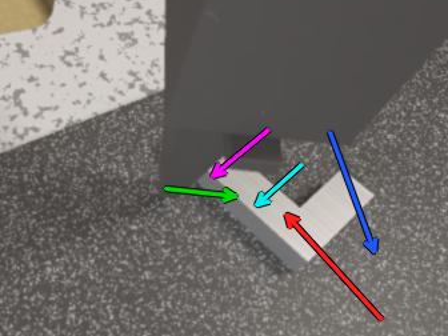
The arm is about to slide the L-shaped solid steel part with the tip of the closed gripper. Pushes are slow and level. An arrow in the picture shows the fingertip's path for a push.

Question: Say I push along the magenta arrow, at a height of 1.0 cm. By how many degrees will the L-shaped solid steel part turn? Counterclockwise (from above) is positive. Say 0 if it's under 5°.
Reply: 25
